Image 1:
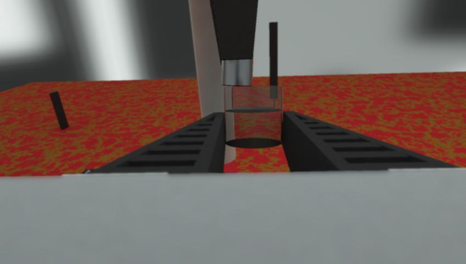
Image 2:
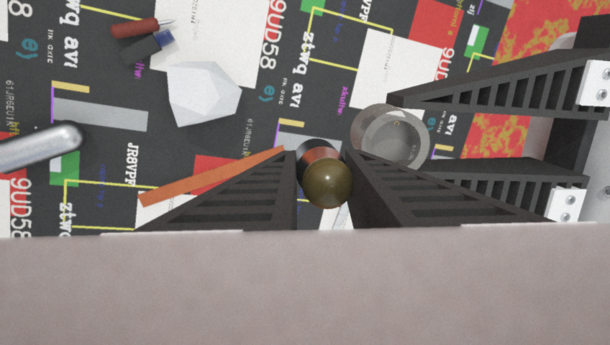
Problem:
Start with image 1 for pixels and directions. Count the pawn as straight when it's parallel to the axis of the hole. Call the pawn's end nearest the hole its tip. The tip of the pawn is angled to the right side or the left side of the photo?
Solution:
It is angled to the left side.
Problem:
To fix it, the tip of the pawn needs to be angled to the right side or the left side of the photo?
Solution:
It needs to be angled to the right side.
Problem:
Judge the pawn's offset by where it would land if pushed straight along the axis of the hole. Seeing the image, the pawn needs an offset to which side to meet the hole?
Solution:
The right
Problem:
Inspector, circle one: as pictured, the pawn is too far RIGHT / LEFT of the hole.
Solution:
Left
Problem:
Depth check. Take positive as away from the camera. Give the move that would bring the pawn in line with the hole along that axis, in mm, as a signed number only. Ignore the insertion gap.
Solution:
-27.9
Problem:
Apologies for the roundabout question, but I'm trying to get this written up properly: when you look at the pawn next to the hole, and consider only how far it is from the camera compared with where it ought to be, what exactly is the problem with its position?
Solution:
It's too far from the camera
